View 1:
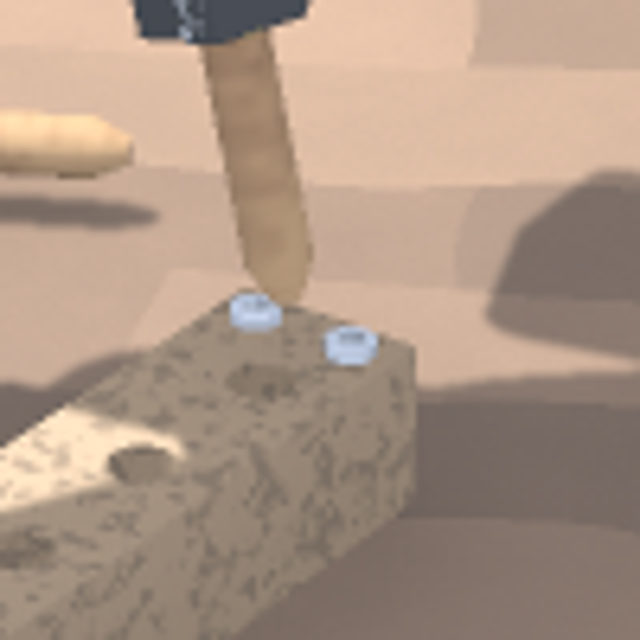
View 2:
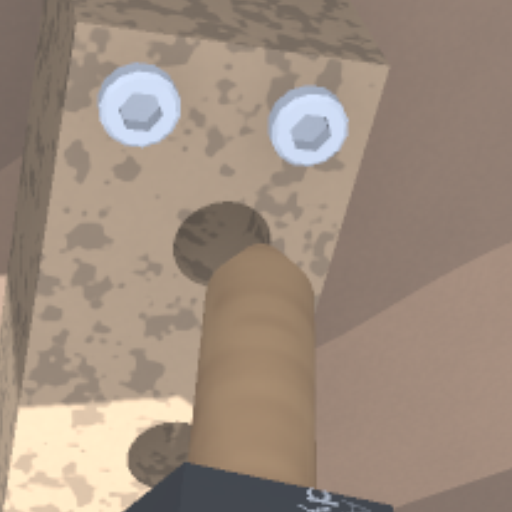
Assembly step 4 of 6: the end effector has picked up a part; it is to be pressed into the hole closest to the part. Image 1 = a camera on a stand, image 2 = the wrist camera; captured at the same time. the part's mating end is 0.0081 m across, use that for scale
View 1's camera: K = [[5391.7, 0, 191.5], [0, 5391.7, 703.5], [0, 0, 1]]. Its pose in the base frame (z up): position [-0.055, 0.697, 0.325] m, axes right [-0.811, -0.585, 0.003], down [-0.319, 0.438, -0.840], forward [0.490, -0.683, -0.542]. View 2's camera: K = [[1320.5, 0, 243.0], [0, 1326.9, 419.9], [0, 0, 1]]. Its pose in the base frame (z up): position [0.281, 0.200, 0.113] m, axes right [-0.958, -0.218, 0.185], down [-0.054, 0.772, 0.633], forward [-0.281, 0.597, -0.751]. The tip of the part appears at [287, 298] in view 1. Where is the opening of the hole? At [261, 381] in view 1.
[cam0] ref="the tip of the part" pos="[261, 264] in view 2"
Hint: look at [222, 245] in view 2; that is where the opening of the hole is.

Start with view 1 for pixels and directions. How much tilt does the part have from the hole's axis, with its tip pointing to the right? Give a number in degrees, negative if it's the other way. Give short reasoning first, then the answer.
Tip at [287, 298]
30 mm back along its center line: [238, 54]
If it were straight, that would be at [290, 61]
The difference has a component of 52.7 px to the left
At about 8.98 px/mm, that's 52.7 / 8.98 = 5.9 mm
Its tail end leans asin(5.9 / 30) = 11° that way, so its tip points to the right
So: 11
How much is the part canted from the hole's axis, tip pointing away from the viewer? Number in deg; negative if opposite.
-6
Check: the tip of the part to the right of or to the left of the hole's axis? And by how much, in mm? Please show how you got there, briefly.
Tip at [287, 298], hole at [261, 381]
Gap along the axis ≈ 9.2 mm
Pushed straight in, it lands at [286, 369]
Its miss has a component of 24.4 px to the right
Scale that way ≈ 8.71 px/mm
Offset = 24.4 / 8.71 = 2.8 mm
So: right, 2.8 mm
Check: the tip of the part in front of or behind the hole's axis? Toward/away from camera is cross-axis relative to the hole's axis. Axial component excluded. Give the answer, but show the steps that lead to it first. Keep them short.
View 1: tip at [287, 298], hole at [261, 381]
View 2: tip at [261, 264], hole at [222, 245]
Let g be the gap along the axis, d the offset away from view 1's camera, and s the offset to the right in view 1
s ≈ 2.8 mm
In view 1 it looks 9.5 mm out along the axis: 0.87 g + 0.49 d = 9.5
In view 2 it looks 2.3 mm out along the axis: 0.56 g - 0.82 d - 0.11 s = 2.3
Solving: g = 9.2 mm, d = 3.1 mm
So: behind
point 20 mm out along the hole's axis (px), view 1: [263, 226]
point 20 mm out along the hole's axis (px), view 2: [270, 394]
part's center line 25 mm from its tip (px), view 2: [251, 481]
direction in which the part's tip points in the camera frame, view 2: [0.04, -0.63, 0.78]
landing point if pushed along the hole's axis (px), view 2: [239, 203]
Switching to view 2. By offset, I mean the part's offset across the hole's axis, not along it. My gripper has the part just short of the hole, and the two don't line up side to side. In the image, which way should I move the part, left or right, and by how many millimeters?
Left, 2.5 mm
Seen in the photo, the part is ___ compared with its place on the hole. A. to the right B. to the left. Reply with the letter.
A
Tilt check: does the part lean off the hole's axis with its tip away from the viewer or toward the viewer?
away
